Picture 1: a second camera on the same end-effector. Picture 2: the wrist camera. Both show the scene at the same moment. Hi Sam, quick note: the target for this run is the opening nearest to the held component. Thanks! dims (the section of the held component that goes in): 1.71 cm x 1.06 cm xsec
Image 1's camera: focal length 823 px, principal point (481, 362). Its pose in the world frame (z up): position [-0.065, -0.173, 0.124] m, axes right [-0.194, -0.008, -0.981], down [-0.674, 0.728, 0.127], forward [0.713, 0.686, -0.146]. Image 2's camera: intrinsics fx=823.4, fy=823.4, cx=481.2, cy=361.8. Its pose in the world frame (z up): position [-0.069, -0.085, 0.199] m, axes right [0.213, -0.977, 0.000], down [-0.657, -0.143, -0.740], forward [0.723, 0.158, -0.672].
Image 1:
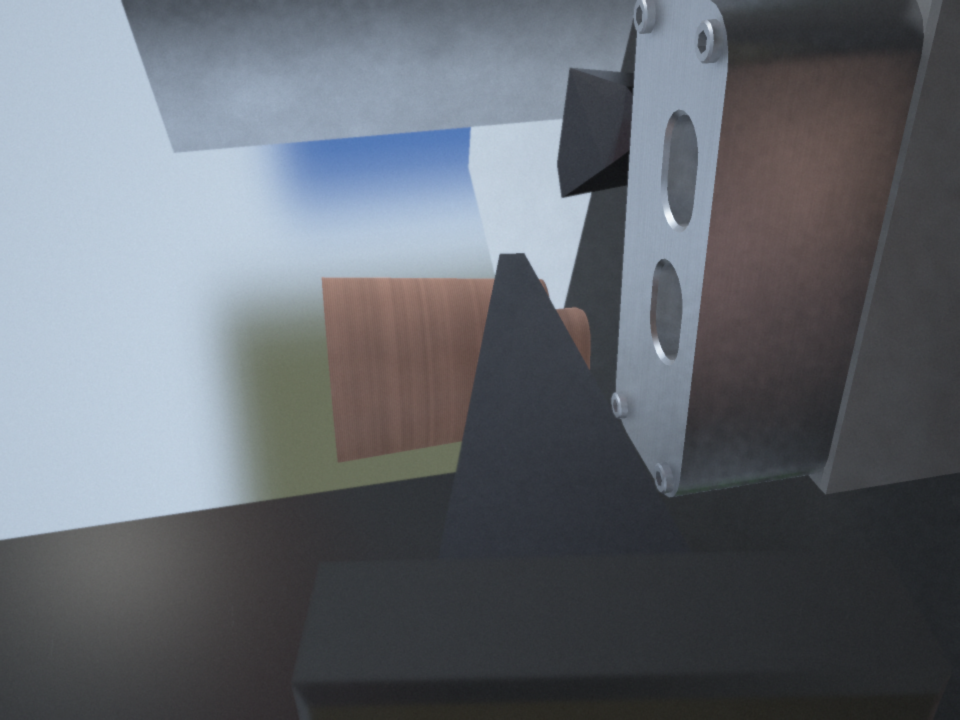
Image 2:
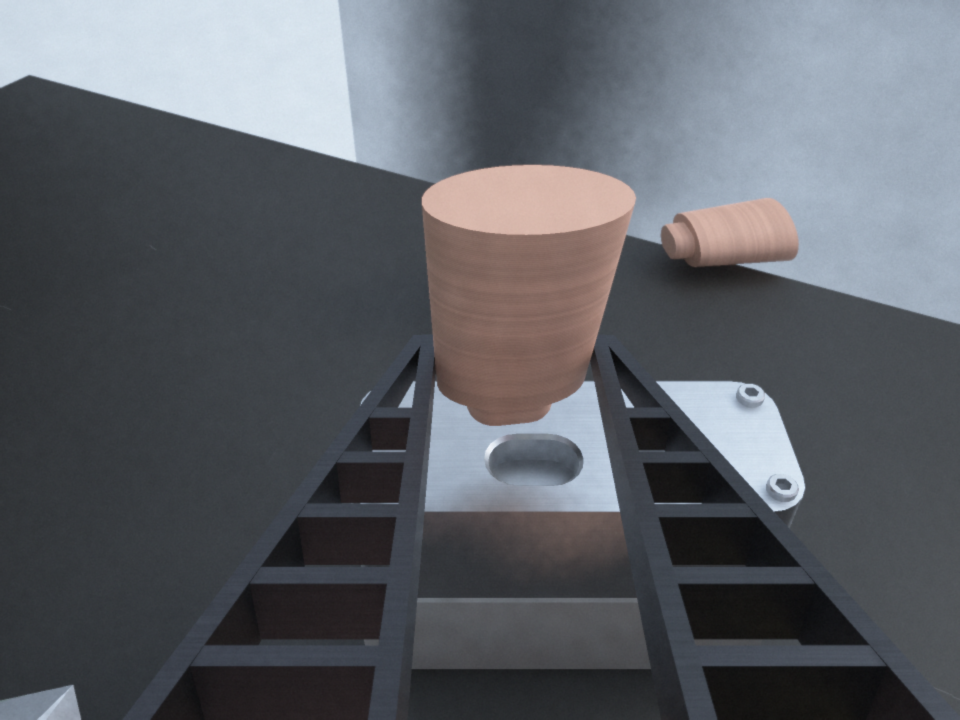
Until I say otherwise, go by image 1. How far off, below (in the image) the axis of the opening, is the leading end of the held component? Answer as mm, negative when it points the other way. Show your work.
Leading end at (582, 351), opening at (665, 312)
Gap along the axis ≈ 16.7 mm
Pushed straight in, it lands at (664, 340)
Its miss has a component of 27.2 px down in the image
Scale that way ≈ 5.16 px/mm
Offset = 27.2 / 5.16 = 5.3 mm
Answer: 5.3
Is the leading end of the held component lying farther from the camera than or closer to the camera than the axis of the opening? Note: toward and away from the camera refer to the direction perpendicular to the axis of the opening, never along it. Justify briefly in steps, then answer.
Image 1: leading end at (582, 351), opening at (665, 312)
Image 2: leading end at (508, 406), opening at (533, 459)
Let g be the gap along the axis, d the offset away from image 1's camera, and s the offset downward in image 1
s ≈ 5.3 mm
In image 1 it looks 16.4 mm out along the axis: 0.93 g + 0.36 d - 0.01 s = 16.4
In image 2 it looks -5.7 mm across the axis (right is positive): -0.59 d - 0.81 s = -5.7
Solving: g = 16.8 mm, d = 2.4 mm
Answer: Farther
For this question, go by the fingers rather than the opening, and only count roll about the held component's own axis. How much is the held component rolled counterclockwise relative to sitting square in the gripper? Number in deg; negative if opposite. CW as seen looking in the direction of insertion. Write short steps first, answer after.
Across its leading end, its midline runs from (581, 389) to (582, 311)
Square in the fingers, that would run from (578, 386) to (585, 313)
So it's rolled about 11° counterclockwise
Answer: 11
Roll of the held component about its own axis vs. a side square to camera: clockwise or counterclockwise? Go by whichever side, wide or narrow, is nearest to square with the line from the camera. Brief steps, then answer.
Across its leading end, its midline runs from (581, 389) to (582, 311)
Square to the camera, that would run from (585, 392) to (578, 309)
So it's rolled about 20° clockwise
Answer: Clockwise
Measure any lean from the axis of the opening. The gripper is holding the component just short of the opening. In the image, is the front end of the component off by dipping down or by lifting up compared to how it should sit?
down
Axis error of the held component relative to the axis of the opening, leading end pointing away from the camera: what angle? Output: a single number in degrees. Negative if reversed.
1
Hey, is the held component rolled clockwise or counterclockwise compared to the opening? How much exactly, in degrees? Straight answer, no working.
11 deg counterclockwise
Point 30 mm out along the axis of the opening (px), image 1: (513, 331)
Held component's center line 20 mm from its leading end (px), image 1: (479, 359)
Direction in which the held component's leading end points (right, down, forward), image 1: [0.98, -0.08, 0.17]
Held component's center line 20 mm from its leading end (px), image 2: (516, 329)
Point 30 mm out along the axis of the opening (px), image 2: (540, 354)
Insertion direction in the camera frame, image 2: [0.00, 0.74, 0.67]
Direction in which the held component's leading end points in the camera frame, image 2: [-0.05, 0.74, 0.67]
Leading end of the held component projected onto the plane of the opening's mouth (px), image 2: (507, 461)
